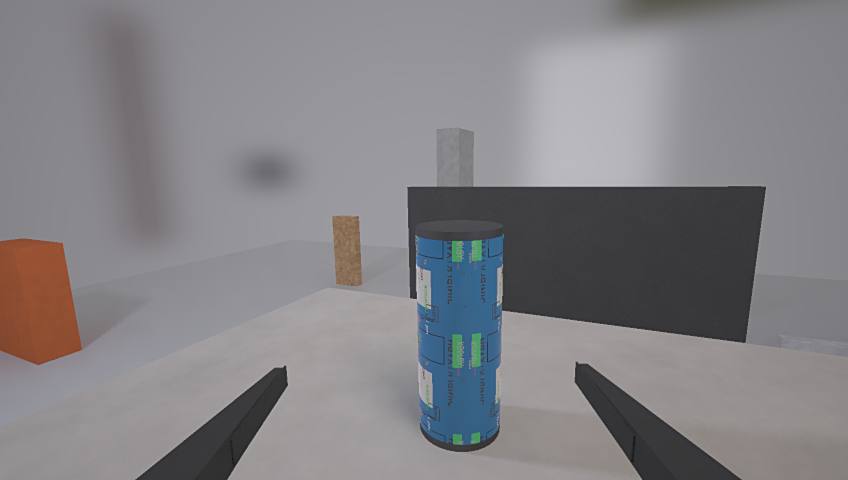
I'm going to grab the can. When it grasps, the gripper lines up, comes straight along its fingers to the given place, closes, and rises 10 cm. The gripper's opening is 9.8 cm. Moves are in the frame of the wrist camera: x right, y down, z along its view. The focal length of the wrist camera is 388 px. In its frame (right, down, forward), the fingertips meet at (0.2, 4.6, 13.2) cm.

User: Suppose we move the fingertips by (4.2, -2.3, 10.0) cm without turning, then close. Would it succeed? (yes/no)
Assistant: no

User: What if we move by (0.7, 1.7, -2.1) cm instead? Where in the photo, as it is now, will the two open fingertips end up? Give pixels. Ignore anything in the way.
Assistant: (287, 459) and (627, 455)

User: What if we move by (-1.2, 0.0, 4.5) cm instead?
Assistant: (295, 340) and (509, 337)

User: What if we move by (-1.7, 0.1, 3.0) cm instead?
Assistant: (272, 351) and (505, 348)

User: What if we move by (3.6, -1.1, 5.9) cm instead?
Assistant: (402, 310) and (602, 308)

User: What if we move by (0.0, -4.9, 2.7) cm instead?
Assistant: (310, 232) and (549, 228)

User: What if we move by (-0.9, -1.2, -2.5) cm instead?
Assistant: (223, 363) and (578, 358)

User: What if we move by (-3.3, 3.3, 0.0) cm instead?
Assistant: (192, 470) and (478, 467)

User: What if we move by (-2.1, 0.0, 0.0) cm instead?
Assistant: (226, 375) and (513, 371)
